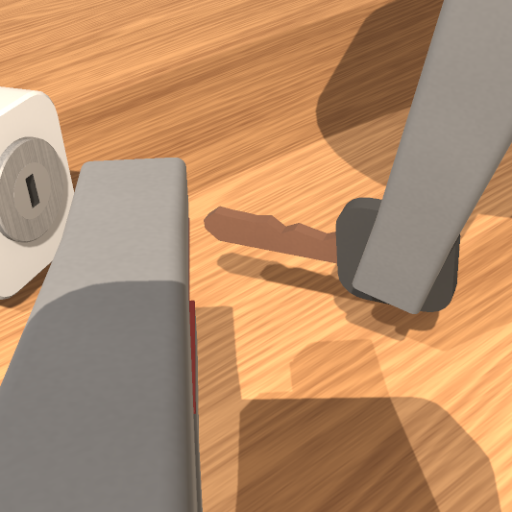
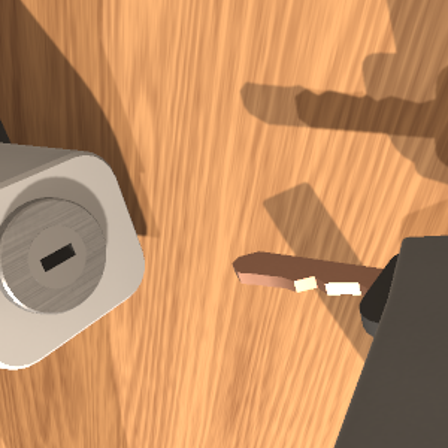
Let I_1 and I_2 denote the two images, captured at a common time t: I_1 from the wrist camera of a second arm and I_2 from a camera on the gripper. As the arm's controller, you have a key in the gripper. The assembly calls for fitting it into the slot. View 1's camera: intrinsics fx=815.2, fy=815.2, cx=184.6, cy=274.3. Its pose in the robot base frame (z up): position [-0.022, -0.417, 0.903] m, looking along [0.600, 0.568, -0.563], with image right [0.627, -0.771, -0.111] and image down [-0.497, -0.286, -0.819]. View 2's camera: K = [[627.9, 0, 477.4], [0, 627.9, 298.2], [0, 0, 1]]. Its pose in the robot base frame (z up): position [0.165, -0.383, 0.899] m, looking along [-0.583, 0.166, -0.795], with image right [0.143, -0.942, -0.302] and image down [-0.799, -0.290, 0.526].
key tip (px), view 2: (237, 265)
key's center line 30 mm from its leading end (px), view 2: (377, 286)
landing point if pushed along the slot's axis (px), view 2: (58, 238)
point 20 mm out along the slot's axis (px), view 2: (133, 269)
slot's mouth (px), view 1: (32, 191)
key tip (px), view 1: (206, 220)
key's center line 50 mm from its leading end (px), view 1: (440, 263)

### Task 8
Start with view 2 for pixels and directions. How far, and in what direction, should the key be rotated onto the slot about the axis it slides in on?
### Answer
5 degrees clockwise

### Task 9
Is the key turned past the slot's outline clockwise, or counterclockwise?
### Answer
counterclockwise

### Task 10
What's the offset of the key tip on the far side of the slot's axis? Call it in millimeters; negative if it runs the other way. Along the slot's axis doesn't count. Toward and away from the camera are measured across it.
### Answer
-0.6
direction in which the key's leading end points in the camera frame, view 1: [-0.87, -0.19, 0.45]
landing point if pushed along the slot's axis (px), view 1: (43, 190)
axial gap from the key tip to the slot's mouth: 44.9 mm
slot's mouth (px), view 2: (58, 257)

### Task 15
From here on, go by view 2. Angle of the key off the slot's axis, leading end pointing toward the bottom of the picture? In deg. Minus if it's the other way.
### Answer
0

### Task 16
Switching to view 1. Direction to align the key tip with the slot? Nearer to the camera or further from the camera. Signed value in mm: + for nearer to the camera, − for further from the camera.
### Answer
+3.9

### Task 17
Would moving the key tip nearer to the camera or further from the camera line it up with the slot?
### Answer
nearer
